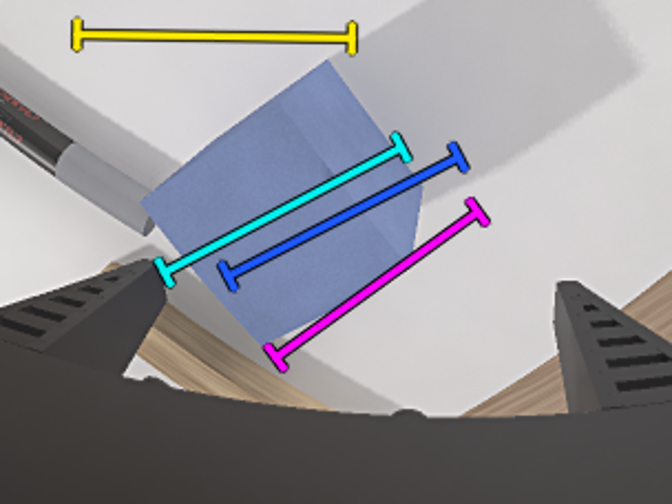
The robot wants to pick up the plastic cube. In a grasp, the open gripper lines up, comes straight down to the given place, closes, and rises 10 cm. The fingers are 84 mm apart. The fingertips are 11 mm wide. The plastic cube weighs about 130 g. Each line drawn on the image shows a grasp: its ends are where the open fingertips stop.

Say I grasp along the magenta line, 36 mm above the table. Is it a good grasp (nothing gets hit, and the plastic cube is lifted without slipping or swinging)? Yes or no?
No
